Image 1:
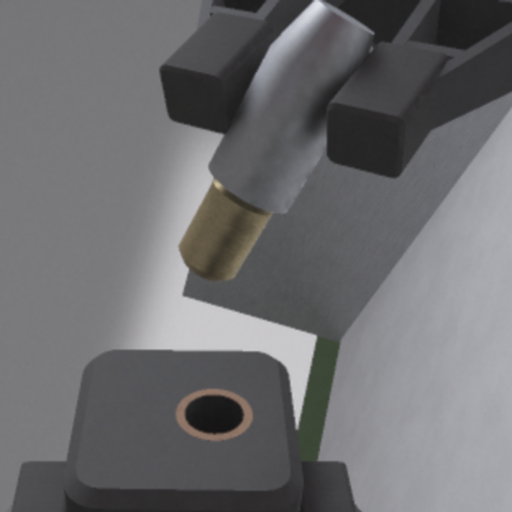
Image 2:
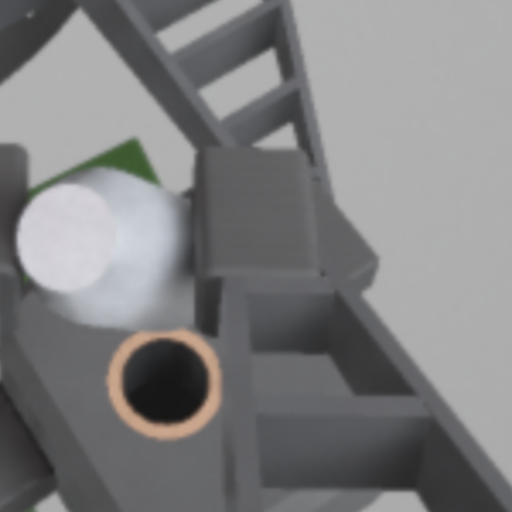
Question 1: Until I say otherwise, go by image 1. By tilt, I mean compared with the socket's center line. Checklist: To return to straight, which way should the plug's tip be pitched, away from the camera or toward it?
The tip should be pitched 6° away from the camera.

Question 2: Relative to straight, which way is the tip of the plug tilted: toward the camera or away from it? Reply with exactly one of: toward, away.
toward

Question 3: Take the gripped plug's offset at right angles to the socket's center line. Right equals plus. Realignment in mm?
2.5 mm

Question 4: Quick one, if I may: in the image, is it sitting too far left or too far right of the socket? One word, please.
left

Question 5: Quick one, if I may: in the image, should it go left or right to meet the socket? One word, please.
right

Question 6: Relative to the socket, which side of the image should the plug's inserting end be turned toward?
Right

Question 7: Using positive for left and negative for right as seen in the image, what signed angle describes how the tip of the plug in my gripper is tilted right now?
26°

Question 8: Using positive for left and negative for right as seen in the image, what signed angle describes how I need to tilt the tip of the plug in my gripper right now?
-26°

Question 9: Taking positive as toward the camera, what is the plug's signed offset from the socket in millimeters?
-0.7 mm
